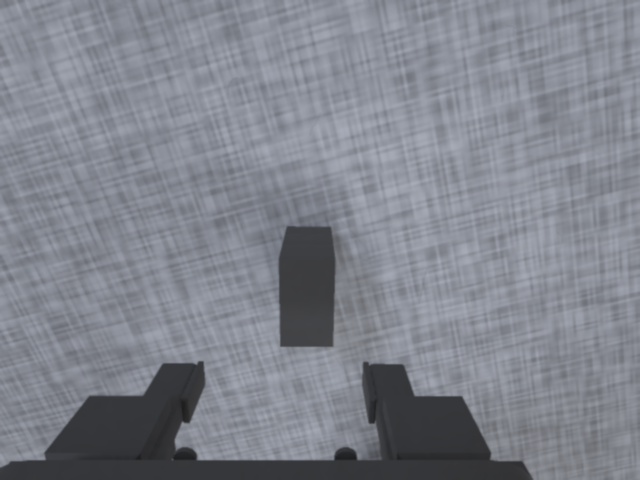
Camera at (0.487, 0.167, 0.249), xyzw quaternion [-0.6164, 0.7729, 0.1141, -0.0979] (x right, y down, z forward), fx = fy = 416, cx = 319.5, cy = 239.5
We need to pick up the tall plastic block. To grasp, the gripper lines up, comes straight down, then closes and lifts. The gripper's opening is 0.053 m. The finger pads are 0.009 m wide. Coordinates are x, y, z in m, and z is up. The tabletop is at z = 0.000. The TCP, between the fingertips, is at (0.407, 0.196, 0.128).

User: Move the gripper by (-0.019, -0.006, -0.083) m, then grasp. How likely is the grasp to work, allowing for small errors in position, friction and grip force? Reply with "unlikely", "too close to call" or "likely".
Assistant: likely
